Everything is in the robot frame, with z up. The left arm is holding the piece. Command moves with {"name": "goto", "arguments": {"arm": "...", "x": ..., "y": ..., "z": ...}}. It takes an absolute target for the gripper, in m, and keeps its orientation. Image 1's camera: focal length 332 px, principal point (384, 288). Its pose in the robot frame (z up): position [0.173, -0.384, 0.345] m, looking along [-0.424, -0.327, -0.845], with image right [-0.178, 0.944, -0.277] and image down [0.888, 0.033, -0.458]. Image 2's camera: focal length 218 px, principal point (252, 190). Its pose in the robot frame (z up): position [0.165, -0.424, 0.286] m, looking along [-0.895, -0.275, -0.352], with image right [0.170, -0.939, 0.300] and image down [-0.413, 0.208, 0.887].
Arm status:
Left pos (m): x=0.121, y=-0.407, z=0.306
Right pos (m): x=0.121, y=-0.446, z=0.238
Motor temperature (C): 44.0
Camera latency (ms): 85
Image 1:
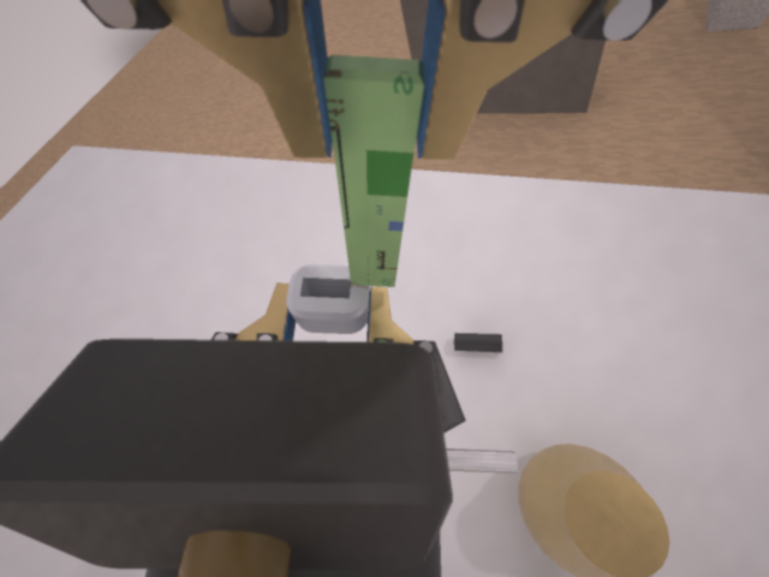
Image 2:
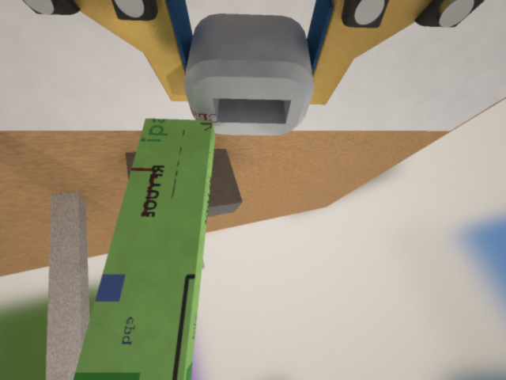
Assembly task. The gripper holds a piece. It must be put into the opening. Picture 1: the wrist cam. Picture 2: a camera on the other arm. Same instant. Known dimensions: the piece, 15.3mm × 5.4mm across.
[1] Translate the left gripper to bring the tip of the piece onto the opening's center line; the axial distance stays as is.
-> {"name": "goto", "arguments": {"arm": "left", "x": 0.126, "y": -0.422, "z": 0.311}}
